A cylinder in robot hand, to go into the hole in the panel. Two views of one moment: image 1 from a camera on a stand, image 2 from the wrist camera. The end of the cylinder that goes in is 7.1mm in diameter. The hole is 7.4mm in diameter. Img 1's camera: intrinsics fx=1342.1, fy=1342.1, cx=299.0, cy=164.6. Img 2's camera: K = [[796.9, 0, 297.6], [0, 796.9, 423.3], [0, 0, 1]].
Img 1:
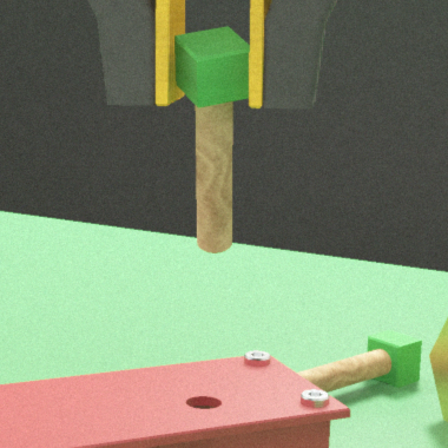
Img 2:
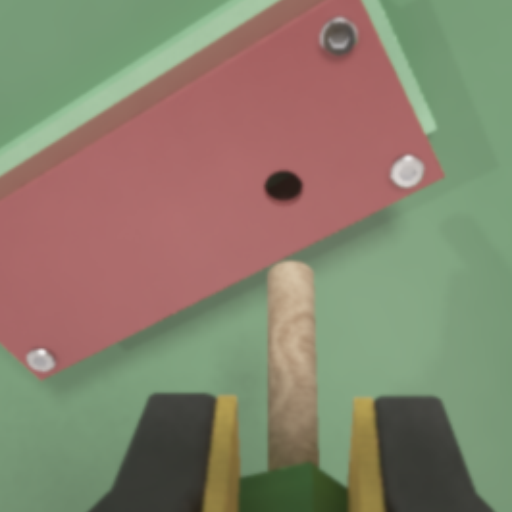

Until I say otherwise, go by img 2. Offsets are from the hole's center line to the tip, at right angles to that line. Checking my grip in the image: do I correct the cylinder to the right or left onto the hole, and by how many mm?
Left, 1 mm
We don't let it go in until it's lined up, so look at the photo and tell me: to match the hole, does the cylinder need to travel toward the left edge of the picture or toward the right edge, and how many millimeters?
Toward the left edge, 1 mm
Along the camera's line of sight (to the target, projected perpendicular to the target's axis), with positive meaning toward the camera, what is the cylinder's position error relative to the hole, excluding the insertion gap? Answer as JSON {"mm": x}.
{"mm": 3}
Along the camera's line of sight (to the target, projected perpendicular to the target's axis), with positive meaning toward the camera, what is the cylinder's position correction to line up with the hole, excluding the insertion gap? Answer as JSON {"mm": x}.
{"mm": -3}
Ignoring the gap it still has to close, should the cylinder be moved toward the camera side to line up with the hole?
No
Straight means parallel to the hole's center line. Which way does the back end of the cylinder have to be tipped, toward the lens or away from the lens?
Toward the lens
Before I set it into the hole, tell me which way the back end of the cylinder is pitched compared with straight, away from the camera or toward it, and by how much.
Away from the camera by 19.1°
